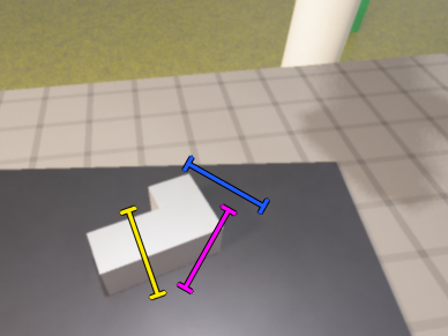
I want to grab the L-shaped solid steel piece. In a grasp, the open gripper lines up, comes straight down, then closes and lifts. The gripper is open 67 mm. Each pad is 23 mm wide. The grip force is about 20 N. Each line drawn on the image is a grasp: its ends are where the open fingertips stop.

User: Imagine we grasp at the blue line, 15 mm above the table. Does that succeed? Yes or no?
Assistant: No
